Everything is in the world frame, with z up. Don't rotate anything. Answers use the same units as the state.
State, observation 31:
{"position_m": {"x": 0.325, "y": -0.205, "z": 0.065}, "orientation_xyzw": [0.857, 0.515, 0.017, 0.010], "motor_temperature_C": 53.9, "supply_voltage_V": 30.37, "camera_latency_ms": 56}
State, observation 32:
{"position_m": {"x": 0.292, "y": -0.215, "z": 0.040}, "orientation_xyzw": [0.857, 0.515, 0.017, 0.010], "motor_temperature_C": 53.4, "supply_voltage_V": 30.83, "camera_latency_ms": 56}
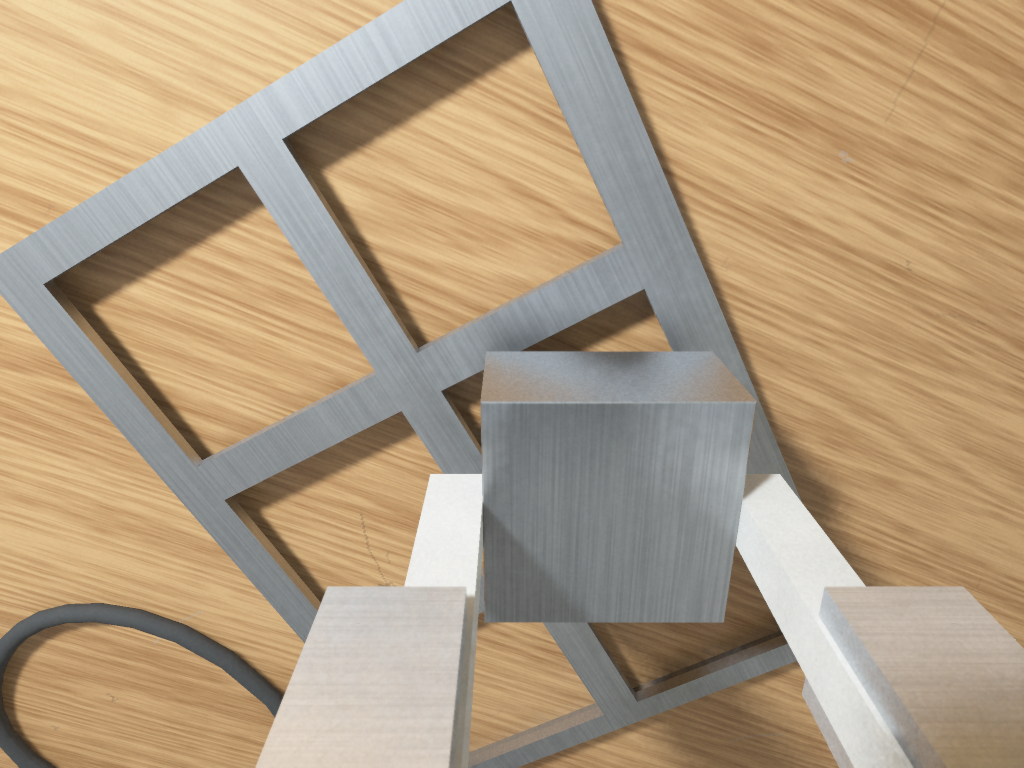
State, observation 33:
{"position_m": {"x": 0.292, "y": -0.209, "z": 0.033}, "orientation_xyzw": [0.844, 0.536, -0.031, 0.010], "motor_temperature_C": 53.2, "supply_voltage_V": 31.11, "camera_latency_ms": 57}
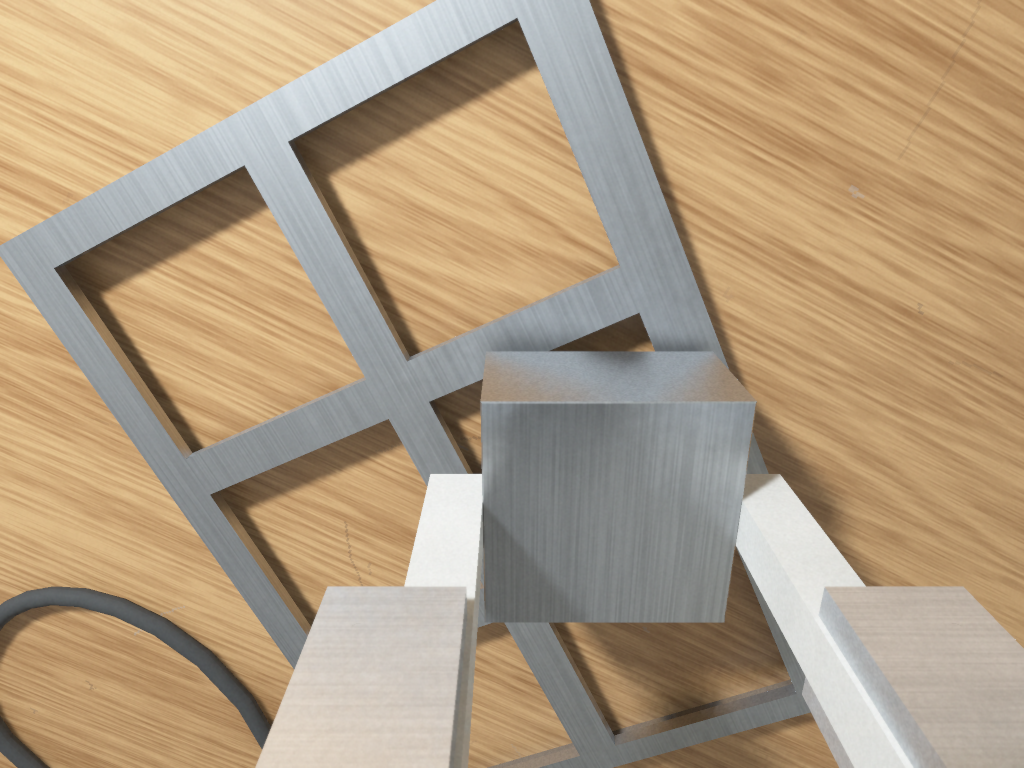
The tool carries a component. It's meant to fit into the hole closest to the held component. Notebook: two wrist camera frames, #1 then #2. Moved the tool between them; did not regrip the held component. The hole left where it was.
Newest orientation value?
[0.844, 0.536, -0.031, 0.010]
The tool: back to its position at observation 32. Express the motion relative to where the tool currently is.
{"x": 0.000, "y": -0.006, "z": 0.007}
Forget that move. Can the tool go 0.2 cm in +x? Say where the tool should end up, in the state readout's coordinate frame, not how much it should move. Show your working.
Now at {"x": 0.292, "y": -0.209, "z": 0.033}
Move by {"x": 0.002, "y": 0.000, "z": 0.000}
x: 0.292 + 0.002 = 0.294
y: -0.209 + 0.000 = -0.209
z: 0.033 + 0.000 = 0.033
Answer: {"x": 0.294, "y": -0.209, "z": 0.033}
